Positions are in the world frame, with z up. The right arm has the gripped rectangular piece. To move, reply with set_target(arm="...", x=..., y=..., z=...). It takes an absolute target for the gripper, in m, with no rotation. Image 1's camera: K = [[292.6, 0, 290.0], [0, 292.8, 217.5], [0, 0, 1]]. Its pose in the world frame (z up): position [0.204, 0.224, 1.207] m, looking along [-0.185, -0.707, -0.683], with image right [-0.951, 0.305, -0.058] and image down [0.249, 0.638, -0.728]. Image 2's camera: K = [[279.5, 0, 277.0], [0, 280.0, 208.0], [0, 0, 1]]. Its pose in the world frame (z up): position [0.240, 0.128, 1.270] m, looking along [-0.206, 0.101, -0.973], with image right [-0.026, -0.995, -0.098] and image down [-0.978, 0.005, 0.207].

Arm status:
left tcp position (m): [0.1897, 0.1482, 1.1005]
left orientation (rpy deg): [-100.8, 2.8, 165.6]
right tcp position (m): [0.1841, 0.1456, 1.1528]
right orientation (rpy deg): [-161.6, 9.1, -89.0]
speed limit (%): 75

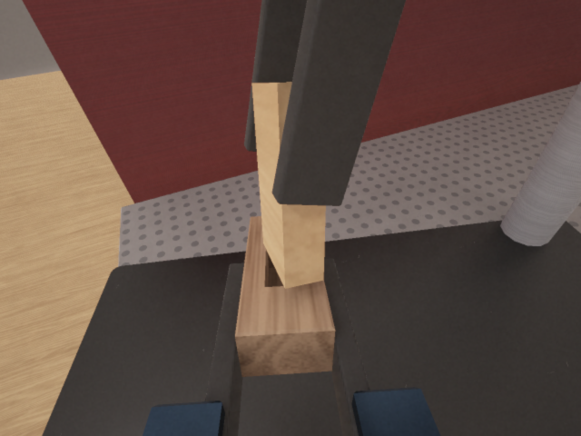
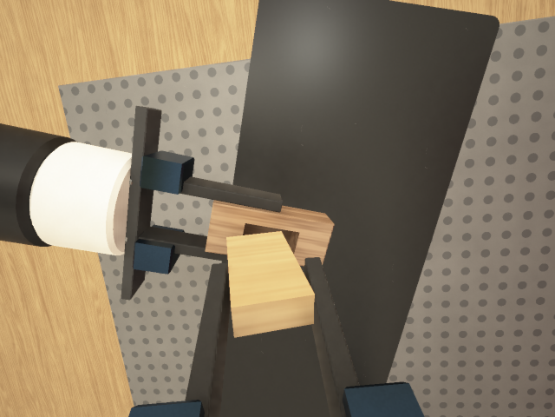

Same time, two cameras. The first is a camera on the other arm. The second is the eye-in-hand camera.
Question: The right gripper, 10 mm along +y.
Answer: set_target(arm="right", x=0.1841, y=0.1556, z=1.1528)
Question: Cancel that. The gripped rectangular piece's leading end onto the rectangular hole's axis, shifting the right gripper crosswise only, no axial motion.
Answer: set_target(arm="right", x=0.1842, y=0.1367, z=1.1509)
